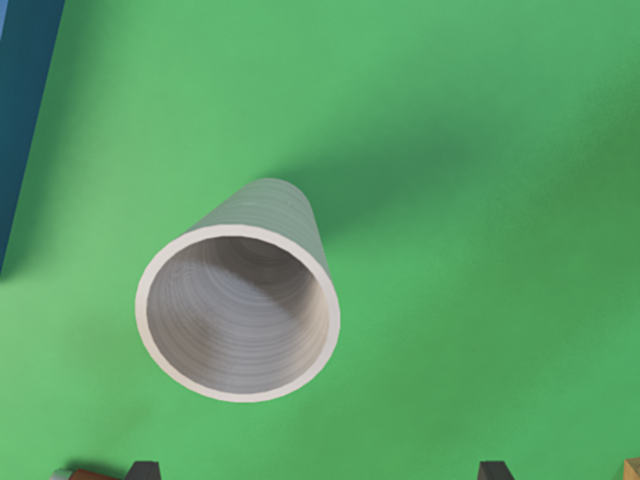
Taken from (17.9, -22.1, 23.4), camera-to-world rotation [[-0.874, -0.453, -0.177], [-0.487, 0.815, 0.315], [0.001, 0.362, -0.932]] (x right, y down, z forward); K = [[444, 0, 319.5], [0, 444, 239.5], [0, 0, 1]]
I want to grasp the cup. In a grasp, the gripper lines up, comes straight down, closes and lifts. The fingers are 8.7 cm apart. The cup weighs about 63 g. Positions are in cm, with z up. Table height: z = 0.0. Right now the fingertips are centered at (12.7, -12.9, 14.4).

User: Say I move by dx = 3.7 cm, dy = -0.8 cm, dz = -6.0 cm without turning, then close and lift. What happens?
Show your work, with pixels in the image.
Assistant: Open fingertips: (130, 292) and (357, 292)
Their height above the table: 8.3 cm
Way in: clear.
The fingers overlap it by 2.2 cm from their tips.
Width at the pads: 6.5 cm
Once gripped, the pads press on it about 5° from head-on.
Weight: about 63 g
Center of mass: (258, 256), 0.2 cm horizontally from the middle of where it's gripped
The pads can hold that.
Answer: It's held firmly, and lifts cleanly.

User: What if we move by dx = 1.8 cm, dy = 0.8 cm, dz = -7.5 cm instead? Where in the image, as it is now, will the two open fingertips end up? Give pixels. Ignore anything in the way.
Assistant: (172, 324) and (373, 324)
